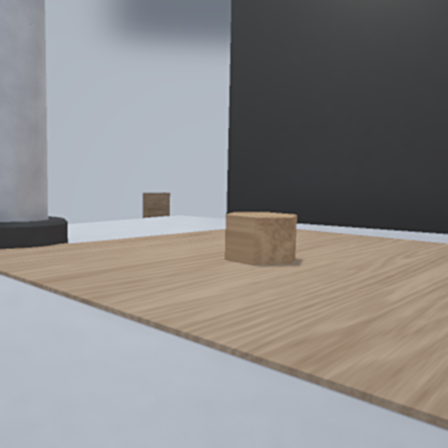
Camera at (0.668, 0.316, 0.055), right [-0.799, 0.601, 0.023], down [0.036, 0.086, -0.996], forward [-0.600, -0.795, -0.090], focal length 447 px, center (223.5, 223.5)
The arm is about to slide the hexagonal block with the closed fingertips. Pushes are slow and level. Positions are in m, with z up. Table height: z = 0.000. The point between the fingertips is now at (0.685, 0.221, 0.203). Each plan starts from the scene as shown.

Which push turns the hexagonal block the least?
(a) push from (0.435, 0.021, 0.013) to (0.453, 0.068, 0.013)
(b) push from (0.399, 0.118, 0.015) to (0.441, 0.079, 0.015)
(b)

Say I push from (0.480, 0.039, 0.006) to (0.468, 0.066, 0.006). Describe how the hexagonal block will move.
It slides, and turns counterclockwise by about 25° (seen from above).

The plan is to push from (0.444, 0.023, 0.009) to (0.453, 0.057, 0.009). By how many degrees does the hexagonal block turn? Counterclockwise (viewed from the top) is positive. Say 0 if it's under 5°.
18
